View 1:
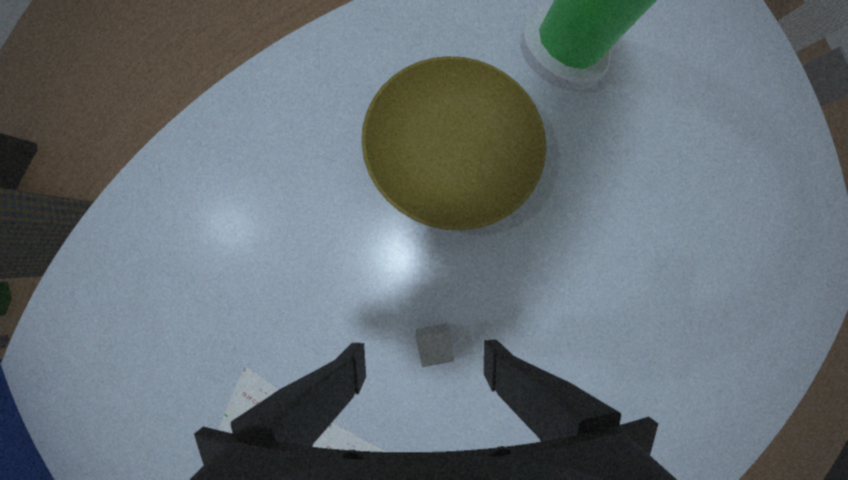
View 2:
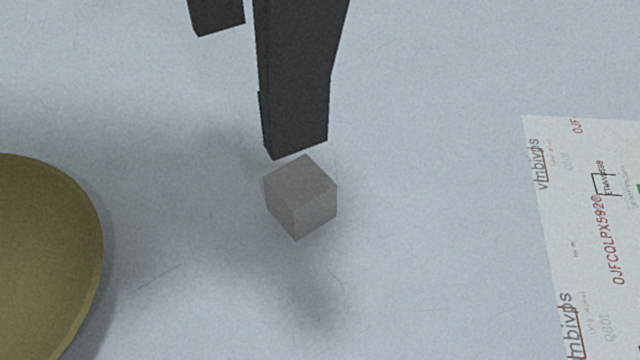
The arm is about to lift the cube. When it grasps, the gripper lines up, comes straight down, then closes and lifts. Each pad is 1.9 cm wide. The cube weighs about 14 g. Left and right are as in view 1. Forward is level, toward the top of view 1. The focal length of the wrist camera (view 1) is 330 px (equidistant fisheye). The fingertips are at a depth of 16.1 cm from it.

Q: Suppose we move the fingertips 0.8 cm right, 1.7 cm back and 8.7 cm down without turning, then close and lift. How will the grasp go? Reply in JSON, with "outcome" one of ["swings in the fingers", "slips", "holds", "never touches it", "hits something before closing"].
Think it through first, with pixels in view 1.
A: Open fingertips: (395, 343) and (473, 341)
Their height above the table: 1.2 cm
Way in: clear.
The fingers overlap it by 1.3 cm from their tips.
Width at the pads: 2.7 cm
Once gripped, the pads press on it head-on.
Weight: about 14 g
Center of mass: (434, 344), 0.2 cm horizontally from the middle of where it's gripped
The pads can hold that.
Answer: {"outcome": "holds"}

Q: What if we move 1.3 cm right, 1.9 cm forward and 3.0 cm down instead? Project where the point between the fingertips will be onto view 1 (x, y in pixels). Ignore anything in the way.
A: (445, 312)

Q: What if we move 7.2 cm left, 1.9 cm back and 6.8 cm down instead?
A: (326, 349)
